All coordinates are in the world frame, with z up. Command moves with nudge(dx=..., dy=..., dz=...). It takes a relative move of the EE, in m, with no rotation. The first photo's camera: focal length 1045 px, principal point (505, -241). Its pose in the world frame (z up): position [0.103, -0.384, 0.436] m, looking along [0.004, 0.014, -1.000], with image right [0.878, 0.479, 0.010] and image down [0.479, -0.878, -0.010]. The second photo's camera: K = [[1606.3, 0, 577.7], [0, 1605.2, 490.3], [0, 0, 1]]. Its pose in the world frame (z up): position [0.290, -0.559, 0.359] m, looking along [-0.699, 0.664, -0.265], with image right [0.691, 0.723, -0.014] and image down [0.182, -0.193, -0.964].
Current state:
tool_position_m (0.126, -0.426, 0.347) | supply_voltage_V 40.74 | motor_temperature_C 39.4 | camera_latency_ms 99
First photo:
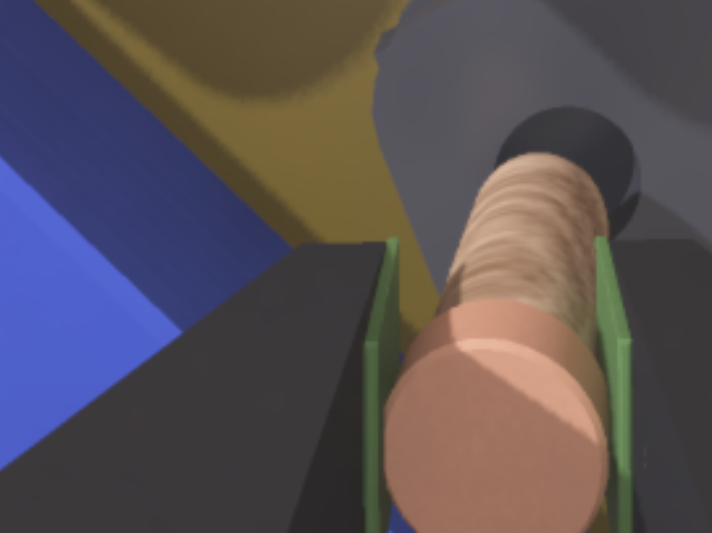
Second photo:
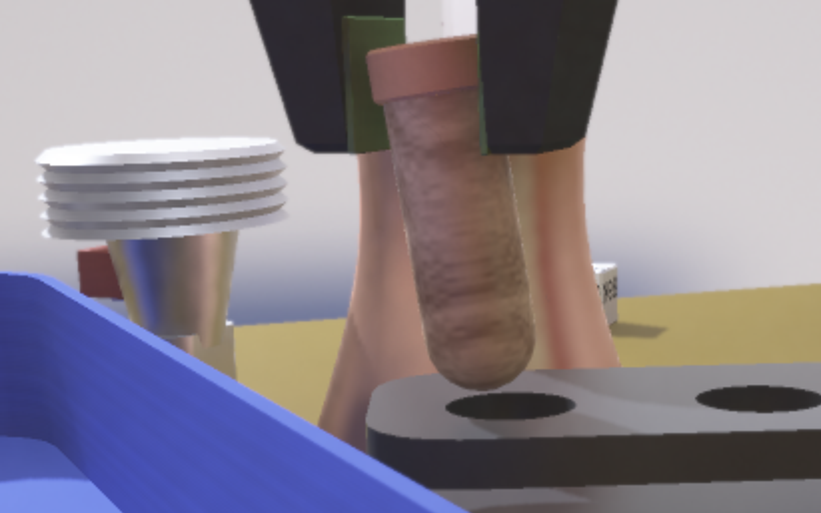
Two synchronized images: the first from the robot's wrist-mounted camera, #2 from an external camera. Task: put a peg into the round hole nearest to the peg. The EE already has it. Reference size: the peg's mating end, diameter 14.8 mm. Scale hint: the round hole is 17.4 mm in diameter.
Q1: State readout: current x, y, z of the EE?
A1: (0.126, -0.426, 0.347)

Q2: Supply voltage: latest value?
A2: 40.74 V
